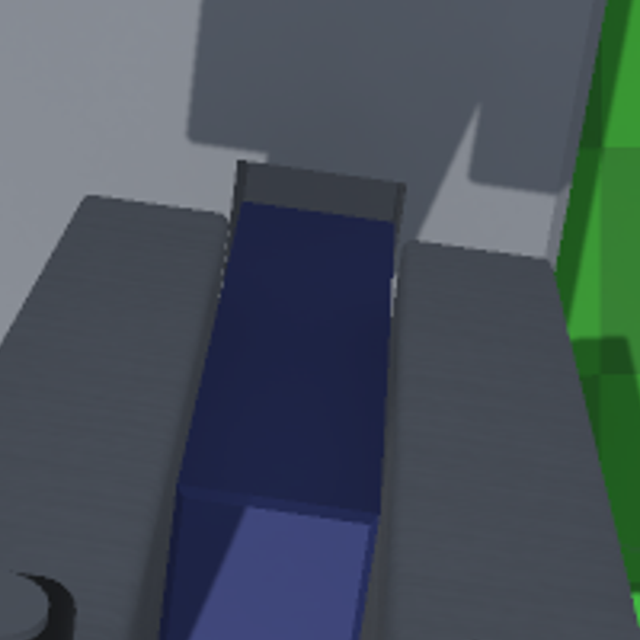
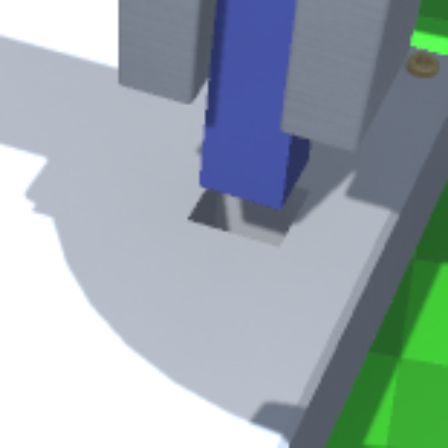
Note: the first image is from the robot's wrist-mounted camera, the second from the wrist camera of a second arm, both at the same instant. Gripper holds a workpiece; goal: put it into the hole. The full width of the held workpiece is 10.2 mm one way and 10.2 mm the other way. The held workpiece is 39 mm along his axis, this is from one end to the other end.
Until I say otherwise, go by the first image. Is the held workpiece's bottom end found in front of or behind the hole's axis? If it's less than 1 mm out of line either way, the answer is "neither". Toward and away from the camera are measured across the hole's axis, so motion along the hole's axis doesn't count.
neither
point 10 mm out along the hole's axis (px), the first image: (301, 309)
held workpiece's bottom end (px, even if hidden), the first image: (309, 279)
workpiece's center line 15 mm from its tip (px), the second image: (266, 72)
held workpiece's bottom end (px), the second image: (253, 175)
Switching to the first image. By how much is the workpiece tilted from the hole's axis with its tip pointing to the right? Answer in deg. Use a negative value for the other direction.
0
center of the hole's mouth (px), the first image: (311, 249)
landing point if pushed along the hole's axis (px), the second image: (250, 206)
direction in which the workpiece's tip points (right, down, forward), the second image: [-0.07, 0.76, 0.65]
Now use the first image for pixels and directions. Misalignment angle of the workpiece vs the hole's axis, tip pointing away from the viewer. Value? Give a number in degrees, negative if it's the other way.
0
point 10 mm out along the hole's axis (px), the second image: (256, 138)
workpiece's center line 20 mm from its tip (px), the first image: (289, 416)
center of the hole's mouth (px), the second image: (249, 204)
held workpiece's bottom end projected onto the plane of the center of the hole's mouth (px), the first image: (313, 251)
